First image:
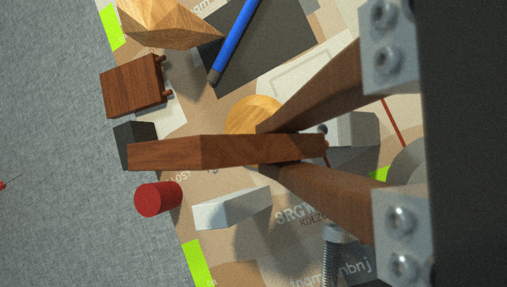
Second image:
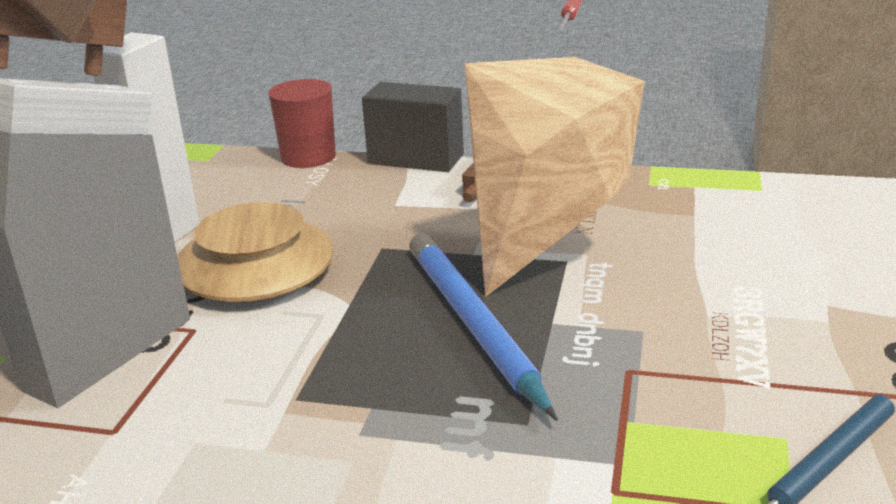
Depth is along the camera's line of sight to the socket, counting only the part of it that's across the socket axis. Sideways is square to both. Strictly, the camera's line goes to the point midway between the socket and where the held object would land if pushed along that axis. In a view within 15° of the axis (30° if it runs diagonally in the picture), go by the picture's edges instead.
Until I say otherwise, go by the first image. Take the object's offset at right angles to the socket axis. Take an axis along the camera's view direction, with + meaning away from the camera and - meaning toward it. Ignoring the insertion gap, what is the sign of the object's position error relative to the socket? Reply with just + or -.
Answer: -
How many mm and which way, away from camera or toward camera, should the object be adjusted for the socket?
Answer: 3 mm away from the camera.
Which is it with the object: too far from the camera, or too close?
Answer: Too close to the camera, 3 mm.
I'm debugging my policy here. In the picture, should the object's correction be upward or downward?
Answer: Upward
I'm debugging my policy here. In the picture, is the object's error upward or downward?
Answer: Downward
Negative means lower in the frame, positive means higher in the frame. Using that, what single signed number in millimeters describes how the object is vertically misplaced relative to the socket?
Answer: -7 mm
